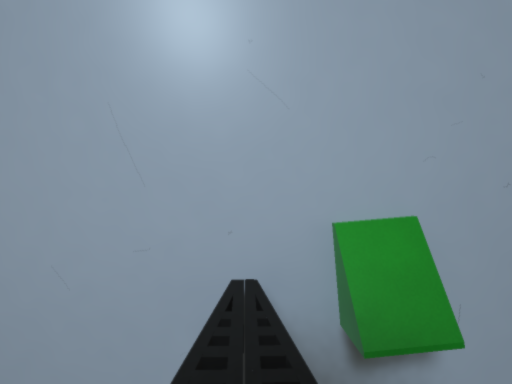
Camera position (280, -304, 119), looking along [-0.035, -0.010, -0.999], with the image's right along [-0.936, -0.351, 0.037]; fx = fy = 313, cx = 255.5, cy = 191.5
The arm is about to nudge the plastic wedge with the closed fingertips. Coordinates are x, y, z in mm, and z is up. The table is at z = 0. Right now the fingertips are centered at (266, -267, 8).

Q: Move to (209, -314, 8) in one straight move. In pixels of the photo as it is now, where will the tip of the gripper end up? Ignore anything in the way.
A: (435, 233)

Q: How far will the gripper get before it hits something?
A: About 31 mm
